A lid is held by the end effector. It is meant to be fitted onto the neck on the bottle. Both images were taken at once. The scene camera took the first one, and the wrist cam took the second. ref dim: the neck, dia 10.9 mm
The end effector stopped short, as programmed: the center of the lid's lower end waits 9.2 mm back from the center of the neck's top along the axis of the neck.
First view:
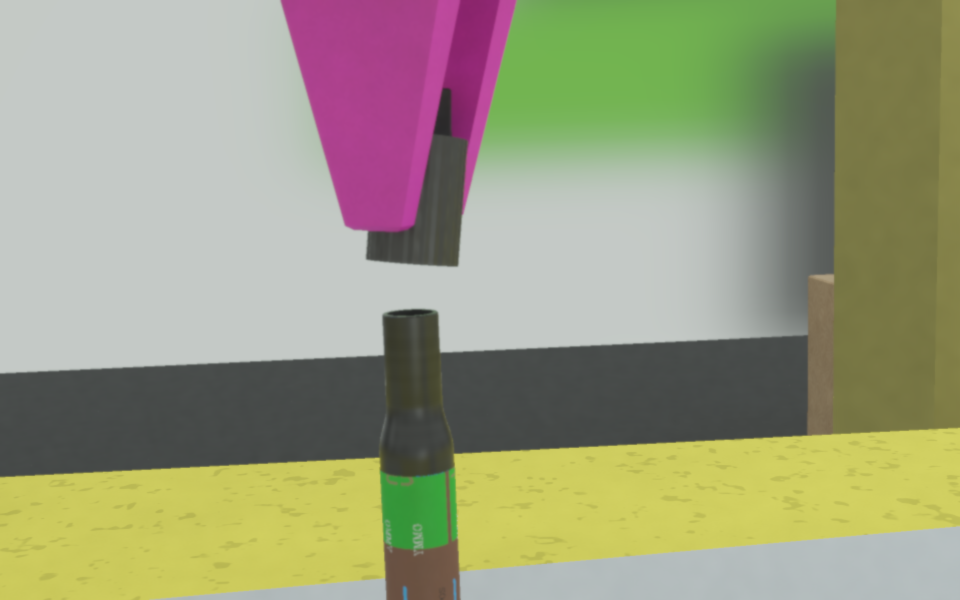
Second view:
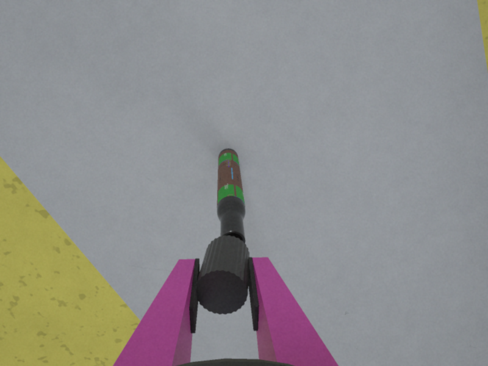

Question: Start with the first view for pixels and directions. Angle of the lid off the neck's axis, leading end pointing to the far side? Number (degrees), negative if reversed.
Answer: -3.8

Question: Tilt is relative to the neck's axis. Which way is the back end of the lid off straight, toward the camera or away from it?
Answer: Away from the camera, by 3.8°.

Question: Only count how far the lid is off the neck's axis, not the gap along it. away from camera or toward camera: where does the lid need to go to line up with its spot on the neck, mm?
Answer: toward camera, 2 mm

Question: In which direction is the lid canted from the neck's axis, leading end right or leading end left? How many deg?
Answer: 6.8° left

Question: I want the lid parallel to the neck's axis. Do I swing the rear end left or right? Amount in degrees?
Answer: 6.8° left
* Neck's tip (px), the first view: [410, 312]
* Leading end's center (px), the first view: [412, 263]
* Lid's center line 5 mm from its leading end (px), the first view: [413, 237]
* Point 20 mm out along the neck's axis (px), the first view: [405, 207]
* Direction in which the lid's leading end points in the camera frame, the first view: [-0.08, 1.00, 0.06]
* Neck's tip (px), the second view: [232, 241]
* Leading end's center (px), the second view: [227, 254]
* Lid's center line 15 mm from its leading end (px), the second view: [224, 276]
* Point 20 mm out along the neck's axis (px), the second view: [234, 271]
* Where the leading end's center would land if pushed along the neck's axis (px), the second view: [227, 242]
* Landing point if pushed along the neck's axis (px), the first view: [414, 310]
